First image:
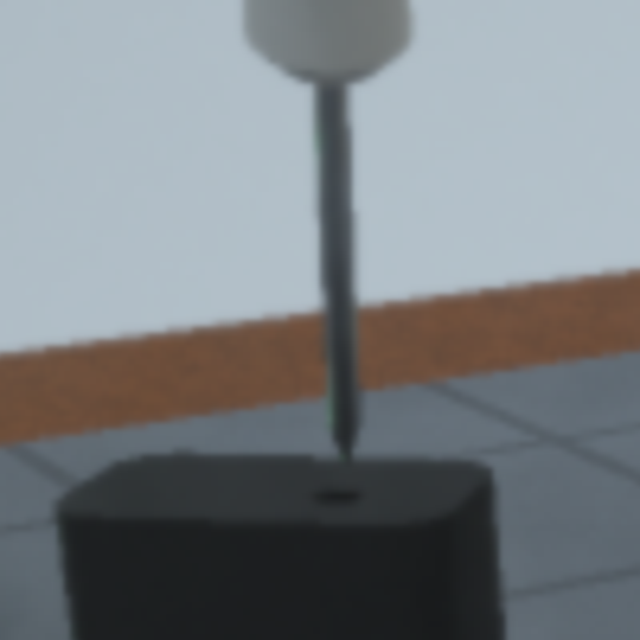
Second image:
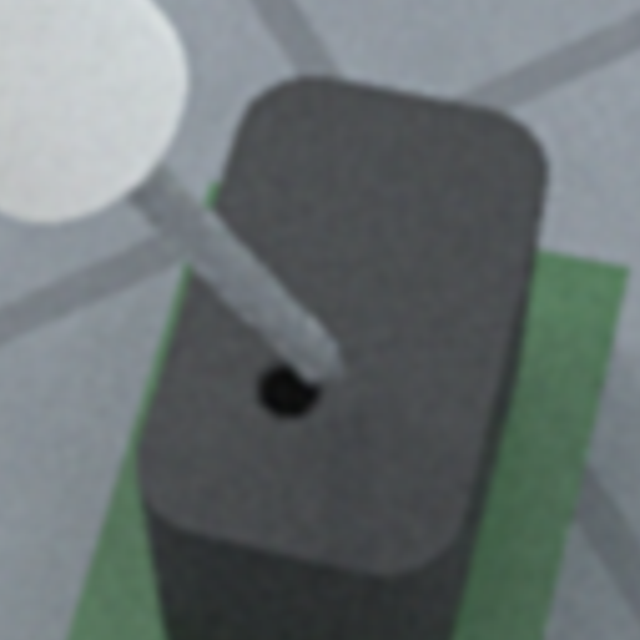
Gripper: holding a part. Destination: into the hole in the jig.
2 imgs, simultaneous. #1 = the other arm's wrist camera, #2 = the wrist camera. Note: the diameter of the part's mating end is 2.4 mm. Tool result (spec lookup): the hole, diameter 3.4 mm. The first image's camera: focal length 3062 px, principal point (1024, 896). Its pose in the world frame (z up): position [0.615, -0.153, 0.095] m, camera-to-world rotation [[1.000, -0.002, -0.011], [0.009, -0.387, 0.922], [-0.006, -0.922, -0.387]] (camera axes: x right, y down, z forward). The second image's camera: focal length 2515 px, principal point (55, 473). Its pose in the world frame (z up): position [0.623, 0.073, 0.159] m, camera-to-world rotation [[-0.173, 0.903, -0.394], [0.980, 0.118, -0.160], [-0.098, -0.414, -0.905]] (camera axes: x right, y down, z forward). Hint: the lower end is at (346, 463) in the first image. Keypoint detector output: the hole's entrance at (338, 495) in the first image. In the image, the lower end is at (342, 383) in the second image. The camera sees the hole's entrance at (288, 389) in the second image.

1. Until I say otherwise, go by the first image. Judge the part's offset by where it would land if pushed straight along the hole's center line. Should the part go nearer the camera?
Yes
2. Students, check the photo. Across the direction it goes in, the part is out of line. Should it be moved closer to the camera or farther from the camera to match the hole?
Closer
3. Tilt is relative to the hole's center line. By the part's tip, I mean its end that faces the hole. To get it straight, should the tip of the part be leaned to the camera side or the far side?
Lean it 20° to the camera side.
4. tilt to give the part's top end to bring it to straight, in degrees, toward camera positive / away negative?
-20°
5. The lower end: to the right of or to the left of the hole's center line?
right
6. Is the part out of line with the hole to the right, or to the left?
right
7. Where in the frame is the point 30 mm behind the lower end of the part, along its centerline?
(330, 90)
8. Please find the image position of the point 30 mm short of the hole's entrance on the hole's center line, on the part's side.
(298, 71)
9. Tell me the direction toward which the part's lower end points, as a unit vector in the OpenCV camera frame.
[-0.11, 0.74, 0.67]
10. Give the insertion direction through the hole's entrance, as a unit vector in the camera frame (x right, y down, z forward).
[0.01, 0.92, 0.39]
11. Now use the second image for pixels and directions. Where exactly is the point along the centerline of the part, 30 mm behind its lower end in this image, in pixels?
(110, 146)
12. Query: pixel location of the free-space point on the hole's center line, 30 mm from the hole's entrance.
(278, 85)
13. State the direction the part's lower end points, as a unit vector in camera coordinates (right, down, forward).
[0.44, 0.32, 0.84]
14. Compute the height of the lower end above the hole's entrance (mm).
2 mm
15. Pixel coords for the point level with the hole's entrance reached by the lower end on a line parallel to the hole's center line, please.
(342, 396)
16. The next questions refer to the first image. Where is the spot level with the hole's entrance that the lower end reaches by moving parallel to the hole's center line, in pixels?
(348, 485)
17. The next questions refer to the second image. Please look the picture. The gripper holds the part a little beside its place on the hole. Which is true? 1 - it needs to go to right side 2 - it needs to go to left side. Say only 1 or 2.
2
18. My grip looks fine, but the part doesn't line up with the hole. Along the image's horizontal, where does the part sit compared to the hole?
To the right of it.
